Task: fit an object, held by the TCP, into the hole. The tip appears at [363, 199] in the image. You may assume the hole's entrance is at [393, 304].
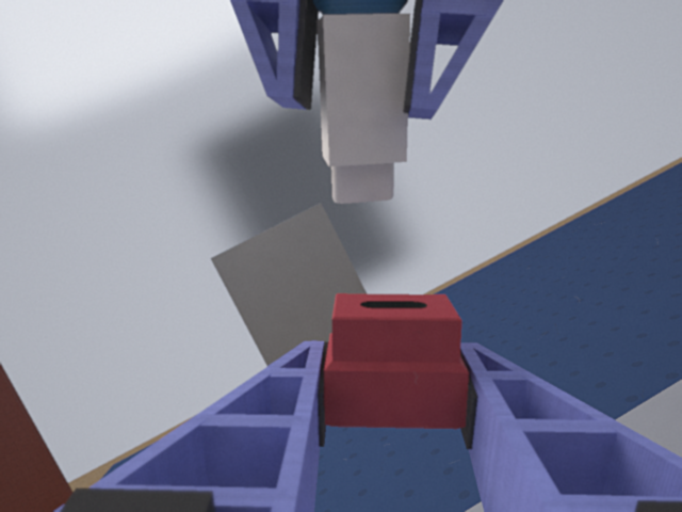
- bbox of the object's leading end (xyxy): [334, 196, 392, 203]
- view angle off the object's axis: 74.2°
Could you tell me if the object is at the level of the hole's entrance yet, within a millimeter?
no
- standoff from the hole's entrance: 22.4 mm
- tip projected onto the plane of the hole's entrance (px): [362, 304]
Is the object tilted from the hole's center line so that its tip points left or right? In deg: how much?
0.8° right
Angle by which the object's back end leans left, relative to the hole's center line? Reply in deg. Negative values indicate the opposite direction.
0.8
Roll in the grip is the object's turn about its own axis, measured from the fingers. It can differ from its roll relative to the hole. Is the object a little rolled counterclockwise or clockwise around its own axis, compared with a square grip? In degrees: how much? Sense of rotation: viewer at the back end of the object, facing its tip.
15.0° counterclockwise
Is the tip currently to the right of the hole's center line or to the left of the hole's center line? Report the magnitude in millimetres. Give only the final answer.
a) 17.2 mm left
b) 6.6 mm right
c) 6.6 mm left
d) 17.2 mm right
c
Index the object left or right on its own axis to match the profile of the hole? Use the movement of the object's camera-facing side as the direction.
left
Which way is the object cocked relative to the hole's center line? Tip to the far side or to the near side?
far side
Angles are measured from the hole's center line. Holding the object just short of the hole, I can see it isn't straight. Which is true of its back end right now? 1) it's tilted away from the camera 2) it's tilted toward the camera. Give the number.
2
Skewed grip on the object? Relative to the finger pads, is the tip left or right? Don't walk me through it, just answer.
right
